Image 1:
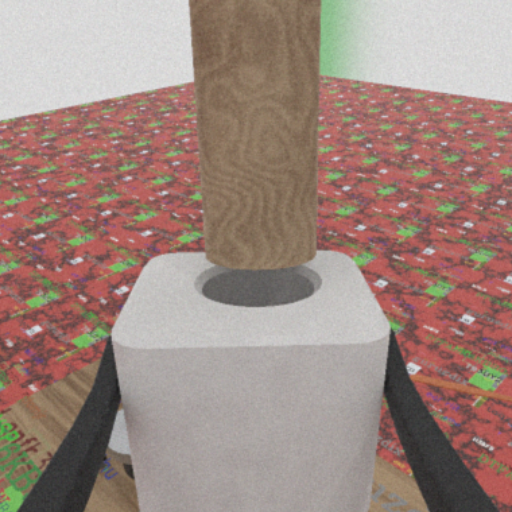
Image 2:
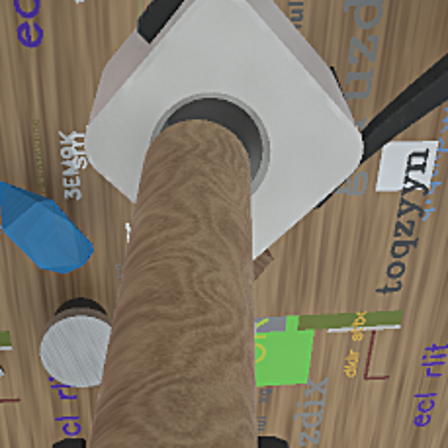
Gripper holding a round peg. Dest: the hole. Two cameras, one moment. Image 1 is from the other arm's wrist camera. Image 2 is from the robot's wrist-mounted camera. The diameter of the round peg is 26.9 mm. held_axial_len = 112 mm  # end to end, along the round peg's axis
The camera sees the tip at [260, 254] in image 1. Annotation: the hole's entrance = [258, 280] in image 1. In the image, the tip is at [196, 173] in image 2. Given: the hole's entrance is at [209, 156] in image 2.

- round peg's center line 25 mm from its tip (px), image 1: [258, 145]
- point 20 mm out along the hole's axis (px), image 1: [257, 197]
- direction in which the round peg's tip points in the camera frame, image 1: [0.02, 0.92, 0.38]
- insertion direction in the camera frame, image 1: [0.00, 0.89, 0.45]
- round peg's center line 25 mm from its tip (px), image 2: [192, 225]
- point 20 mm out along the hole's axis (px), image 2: [210, 190]
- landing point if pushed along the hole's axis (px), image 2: [196, 165]
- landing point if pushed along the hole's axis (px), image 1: [261, 274]

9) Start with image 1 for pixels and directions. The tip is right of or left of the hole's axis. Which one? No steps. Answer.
right

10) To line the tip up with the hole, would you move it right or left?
left

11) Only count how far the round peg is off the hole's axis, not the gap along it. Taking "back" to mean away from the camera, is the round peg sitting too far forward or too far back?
too far back

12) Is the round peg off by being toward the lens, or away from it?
Away from the lens, 3.8 mm.

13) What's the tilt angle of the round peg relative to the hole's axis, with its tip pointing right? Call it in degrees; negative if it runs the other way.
1

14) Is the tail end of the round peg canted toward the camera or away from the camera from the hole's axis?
away

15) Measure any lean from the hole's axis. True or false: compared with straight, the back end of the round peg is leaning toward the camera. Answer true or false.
false
